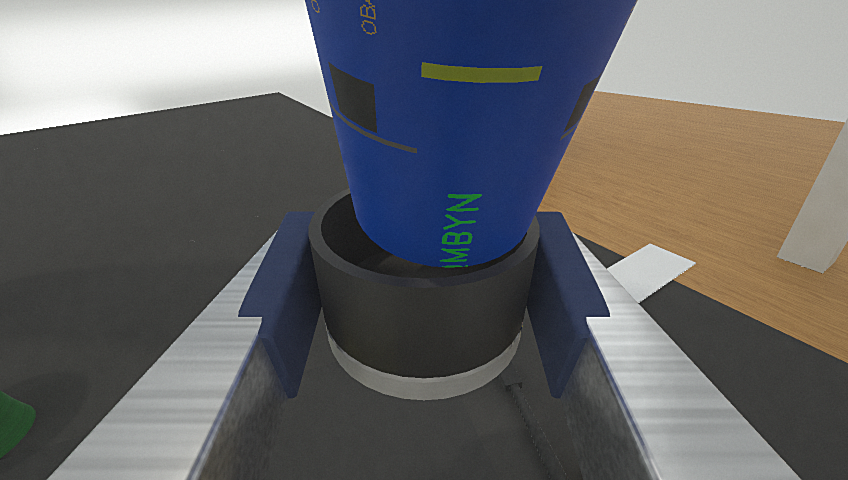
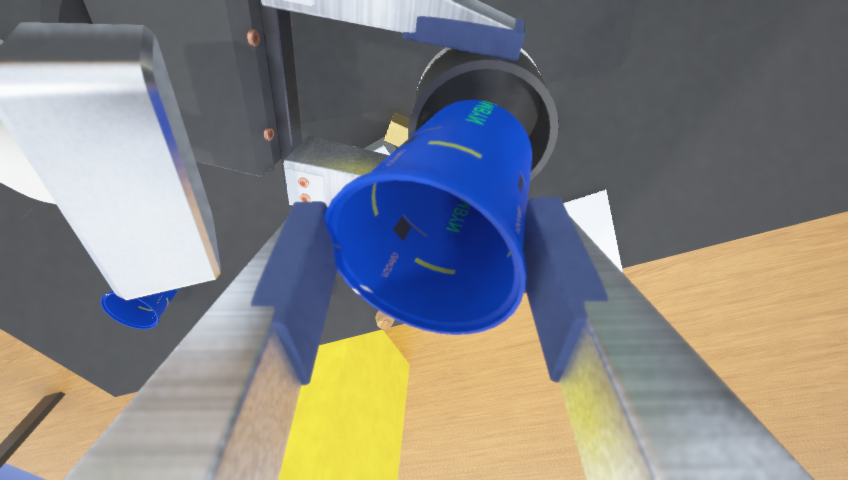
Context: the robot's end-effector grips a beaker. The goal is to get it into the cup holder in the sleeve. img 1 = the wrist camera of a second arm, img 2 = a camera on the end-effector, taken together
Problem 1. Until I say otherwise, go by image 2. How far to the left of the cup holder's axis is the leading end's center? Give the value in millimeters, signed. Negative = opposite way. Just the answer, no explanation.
2.7

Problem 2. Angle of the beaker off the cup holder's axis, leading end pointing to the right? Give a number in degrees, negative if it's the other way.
15.3

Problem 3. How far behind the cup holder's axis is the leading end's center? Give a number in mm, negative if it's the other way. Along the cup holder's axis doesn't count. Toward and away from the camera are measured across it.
3.4

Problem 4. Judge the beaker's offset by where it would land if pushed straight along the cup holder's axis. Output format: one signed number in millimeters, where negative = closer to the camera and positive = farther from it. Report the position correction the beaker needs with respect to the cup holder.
-3.4
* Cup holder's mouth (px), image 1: (424, 216)
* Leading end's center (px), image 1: (442, 198)
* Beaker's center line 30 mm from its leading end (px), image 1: (458, 51)
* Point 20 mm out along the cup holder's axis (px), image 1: (424, 126)
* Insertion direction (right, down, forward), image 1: [0.00, 0.85, 0.52]
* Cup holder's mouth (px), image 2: (481, 138)
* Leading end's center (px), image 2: (474, 155)
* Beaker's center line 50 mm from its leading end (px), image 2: (424, 252)
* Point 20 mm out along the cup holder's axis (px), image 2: (484, 168)
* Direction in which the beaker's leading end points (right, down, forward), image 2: [0.34, -0.62, 0.71]
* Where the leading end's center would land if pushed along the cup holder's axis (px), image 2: (474, 148)
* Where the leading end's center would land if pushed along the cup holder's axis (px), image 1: (442, 219)

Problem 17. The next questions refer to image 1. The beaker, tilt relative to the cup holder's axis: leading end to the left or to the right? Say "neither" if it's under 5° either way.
neither

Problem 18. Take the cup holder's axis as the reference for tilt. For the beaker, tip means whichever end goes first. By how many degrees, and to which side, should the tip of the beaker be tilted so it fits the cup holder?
2.8° to the right
